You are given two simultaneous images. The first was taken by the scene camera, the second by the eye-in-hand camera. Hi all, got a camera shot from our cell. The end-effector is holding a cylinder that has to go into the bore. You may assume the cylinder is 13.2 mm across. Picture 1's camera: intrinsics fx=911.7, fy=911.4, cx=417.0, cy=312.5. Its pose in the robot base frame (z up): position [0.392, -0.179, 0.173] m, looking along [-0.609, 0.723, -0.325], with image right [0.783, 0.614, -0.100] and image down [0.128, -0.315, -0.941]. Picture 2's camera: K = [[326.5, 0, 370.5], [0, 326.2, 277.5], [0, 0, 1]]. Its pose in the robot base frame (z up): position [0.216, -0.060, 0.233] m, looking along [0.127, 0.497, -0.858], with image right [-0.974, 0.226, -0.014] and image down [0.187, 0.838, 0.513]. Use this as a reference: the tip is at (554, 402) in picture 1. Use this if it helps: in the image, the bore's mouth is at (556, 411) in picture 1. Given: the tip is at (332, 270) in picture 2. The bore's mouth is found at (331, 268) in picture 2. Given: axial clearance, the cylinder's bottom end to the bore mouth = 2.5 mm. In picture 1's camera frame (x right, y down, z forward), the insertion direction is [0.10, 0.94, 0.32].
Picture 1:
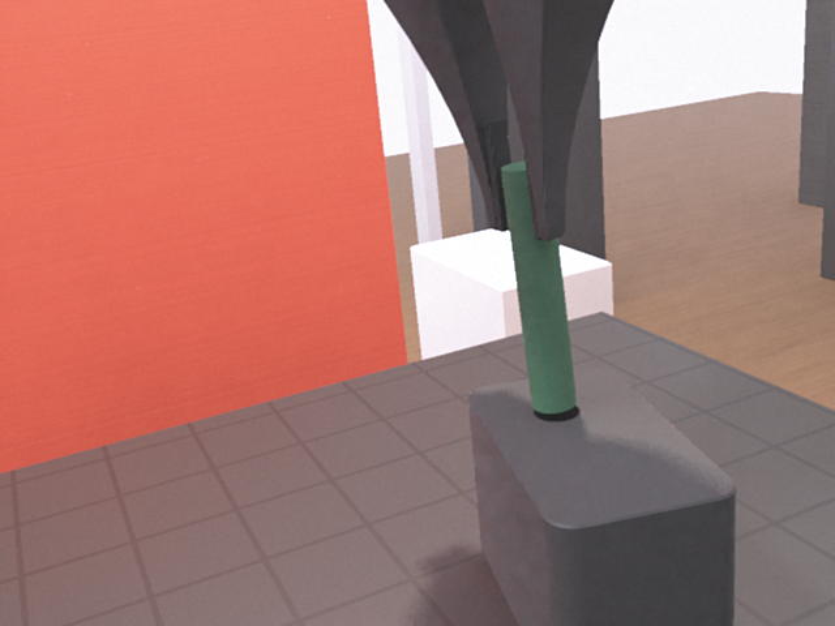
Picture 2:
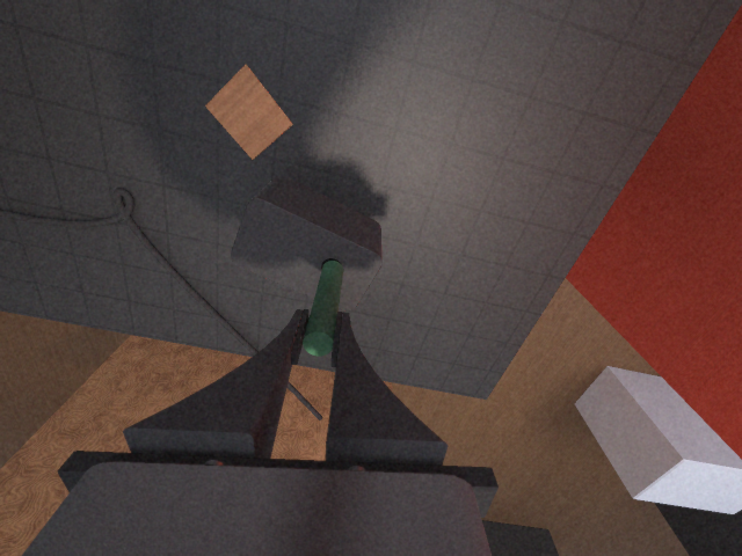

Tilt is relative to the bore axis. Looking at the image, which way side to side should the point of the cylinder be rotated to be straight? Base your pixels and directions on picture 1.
Left
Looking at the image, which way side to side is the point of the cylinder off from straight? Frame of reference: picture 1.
Right
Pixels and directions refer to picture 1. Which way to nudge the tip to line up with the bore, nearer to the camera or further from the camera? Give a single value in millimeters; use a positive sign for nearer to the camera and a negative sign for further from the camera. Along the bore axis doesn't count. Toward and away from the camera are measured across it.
0.8
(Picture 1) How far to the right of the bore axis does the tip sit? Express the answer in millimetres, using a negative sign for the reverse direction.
-0.6
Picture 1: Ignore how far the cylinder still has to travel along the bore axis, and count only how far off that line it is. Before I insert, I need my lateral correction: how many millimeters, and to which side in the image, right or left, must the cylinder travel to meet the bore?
0.6 mm, right
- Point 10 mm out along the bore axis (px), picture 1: (555, 380)
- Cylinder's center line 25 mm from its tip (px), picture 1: (544, 324)
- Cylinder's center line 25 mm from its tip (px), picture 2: (328, 290)
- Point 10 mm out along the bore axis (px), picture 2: (329, 276)
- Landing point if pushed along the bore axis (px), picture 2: (333, 268)
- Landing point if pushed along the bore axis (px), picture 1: (554, 410)
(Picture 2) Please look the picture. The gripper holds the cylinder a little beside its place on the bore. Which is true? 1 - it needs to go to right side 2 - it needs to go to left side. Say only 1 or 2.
2
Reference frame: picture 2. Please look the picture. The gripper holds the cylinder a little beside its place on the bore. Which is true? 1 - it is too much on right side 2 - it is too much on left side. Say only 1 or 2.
1
